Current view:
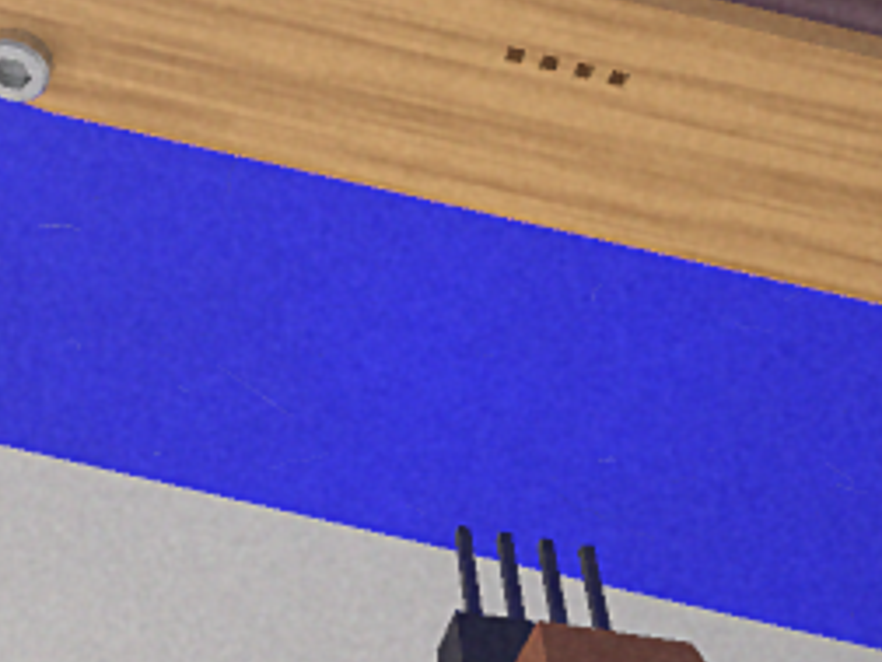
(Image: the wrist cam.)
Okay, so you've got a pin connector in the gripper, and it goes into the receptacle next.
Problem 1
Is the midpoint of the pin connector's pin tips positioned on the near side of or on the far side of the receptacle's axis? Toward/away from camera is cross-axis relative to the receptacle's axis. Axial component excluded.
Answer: far side
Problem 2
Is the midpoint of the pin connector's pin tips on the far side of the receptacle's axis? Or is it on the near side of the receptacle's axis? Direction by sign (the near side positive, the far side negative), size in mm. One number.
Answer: -3.7
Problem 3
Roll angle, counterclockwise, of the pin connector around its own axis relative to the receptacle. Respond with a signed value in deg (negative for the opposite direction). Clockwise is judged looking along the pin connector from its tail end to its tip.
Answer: -2.1
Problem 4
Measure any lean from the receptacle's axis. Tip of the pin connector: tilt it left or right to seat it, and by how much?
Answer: Right by 9.8°
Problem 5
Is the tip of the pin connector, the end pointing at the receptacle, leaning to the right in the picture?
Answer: No
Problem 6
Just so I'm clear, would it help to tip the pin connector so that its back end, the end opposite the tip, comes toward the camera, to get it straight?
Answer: No
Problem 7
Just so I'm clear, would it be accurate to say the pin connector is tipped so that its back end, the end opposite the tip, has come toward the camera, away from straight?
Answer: Yes
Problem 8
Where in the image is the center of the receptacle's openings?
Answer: (566, 68)
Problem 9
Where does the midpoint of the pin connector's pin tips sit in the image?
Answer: (524, 539)
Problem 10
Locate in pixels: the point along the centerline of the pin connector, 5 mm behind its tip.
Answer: (535, 604)
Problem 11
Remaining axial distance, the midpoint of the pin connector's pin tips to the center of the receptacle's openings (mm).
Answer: 39.7 mm
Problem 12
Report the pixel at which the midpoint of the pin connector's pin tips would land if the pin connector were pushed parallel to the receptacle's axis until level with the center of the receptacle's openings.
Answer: (551, 108)
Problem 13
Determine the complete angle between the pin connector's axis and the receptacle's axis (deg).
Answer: 11.6
